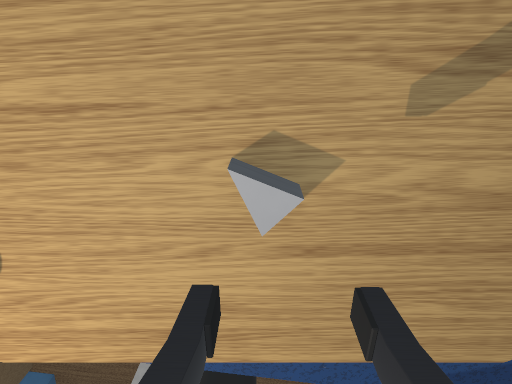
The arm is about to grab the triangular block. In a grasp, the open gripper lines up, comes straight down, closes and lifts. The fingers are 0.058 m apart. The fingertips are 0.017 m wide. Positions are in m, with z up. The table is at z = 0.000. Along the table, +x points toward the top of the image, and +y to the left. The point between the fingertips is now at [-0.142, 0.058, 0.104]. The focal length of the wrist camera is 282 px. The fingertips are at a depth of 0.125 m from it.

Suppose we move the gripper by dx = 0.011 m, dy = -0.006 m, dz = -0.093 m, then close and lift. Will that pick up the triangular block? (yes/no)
no
